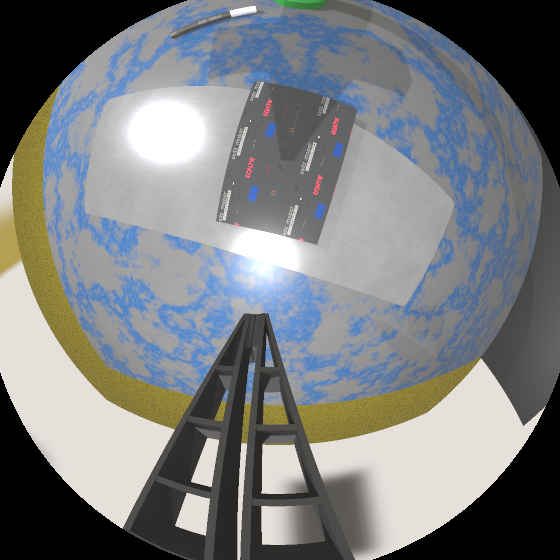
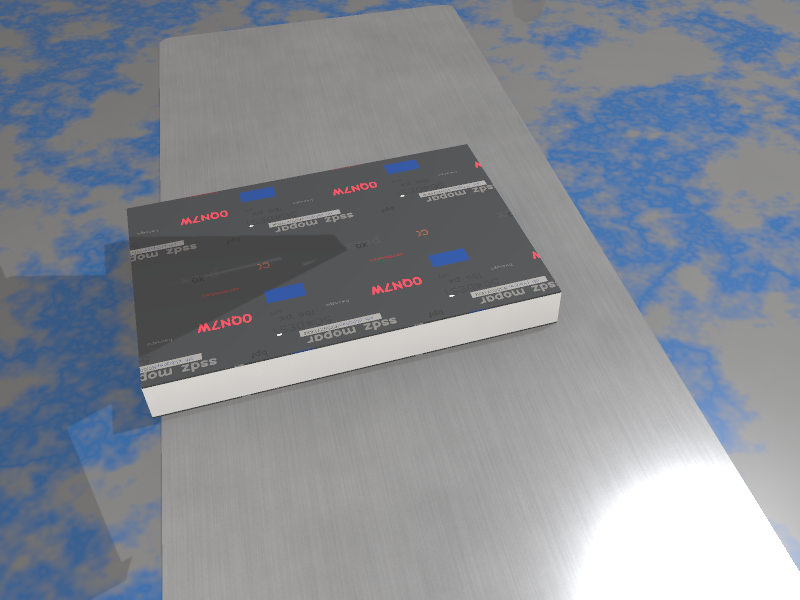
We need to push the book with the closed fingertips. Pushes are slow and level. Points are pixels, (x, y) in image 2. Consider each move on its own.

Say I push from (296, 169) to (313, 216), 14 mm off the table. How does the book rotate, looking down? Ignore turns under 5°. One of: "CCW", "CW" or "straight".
straight

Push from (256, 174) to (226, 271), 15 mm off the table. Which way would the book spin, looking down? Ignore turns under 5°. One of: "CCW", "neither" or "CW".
CCW

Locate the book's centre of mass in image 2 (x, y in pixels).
(331, 262)

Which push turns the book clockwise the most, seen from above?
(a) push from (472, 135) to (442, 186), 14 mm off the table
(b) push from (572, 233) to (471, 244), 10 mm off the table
(a)

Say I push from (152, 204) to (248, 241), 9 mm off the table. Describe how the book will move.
It slides, and turns counterclockwise by about 15° (seen from above).

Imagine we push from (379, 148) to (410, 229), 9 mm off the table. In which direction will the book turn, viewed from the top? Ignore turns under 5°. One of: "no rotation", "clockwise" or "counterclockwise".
clockwise
